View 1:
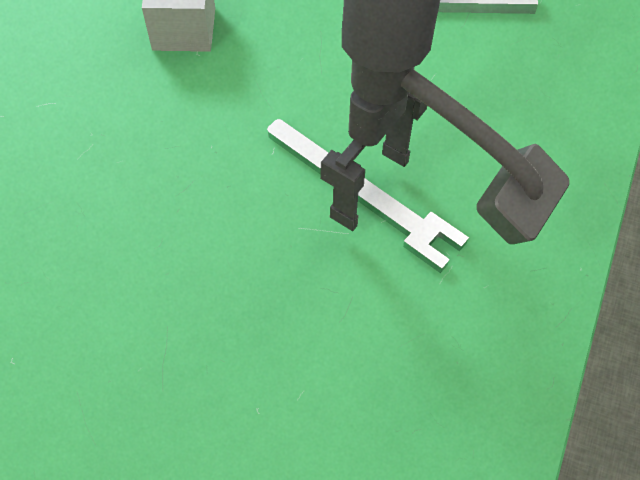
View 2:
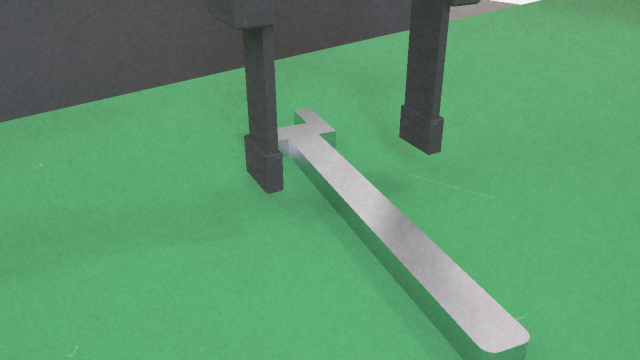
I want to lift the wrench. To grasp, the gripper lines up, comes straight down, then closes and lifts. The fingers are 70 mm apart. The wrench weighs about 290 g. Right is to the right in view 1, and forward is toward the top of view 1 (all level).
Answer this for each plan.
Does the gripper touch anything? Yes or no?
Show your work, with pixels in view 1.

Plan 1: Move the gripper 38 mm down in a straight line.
Path of the gripper's tip: [369, 189] to [367, 212]
Height above the table: 17 mm to -21 mm
After 17 mm, a finger hits the table at [355, 235].
Answer: Yes
